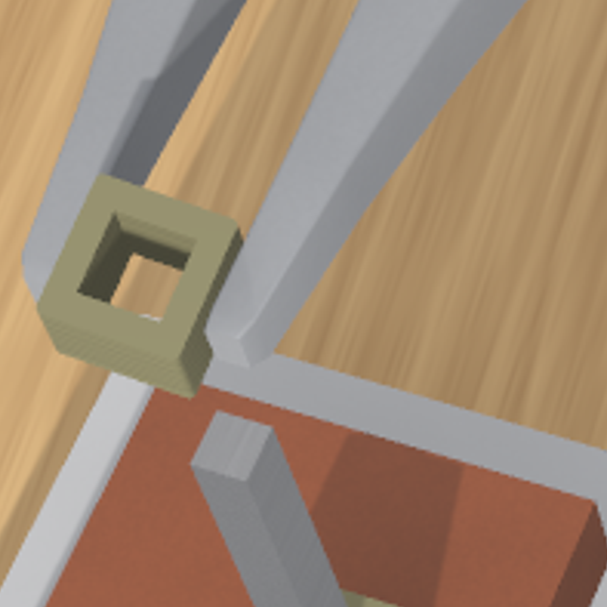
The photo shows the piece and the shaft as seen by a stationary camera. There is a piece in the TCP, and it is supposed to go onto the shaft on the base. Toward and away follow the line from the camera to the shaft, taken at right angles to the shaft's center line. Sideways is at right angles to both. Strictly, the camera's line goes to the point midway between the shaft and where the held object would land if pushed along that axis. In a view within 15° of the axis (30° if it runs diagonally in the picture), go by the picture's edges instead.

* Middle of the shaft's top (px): (231, 445)
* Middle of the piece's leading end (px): (155, 307)
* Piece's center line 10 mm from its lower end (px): (141, 275)
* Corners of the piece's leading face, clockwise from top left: (116, 215), (255, 263), (193, 401), (54, 352)
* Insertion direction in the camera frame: [0.05, 0.62, 0.79]
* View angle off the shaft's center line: 30°
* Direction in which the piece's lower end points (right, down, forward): [-0.05, 0.46, 0.89]
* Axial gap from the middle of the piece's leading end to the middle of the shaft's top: 31.9 mm
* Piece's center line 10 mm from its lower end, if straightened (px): (132, 256)
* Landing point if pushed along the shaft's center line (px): (221, 457)

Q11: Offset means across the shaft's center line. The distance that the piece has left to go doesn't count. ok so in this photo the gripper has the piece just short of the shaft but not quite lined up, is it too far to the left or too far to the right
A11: too far to the left

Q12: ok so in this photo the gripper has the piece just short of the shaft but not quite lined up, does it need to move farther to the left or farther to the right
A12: farther to the right

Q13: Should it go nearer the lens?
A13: No

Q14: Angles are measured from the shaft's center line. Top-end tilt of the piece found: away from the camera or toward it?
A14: The top end is tilted 12° toward the camera.

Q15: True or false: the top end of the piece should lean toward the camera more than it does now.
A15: False
